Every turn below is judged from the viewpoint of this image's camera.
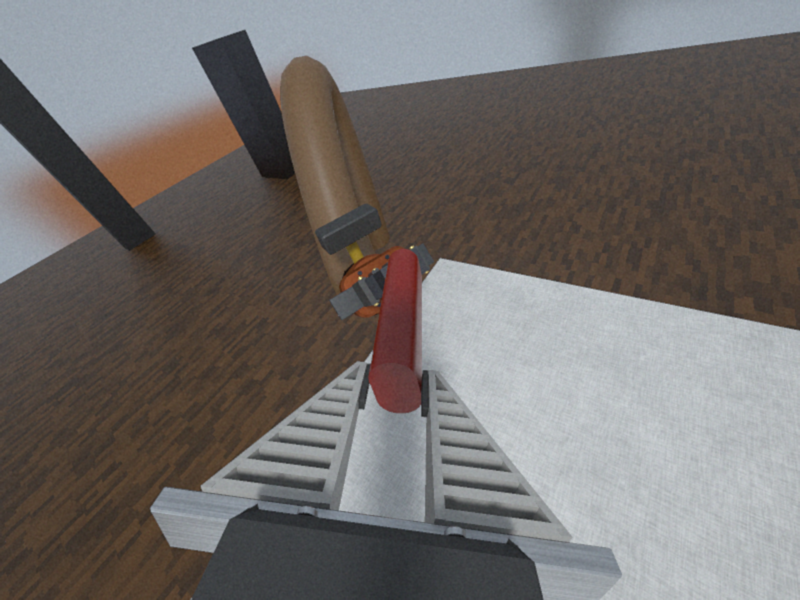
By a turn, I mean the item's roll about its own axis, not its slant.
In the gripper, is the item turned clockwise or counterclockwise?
counterclockwise
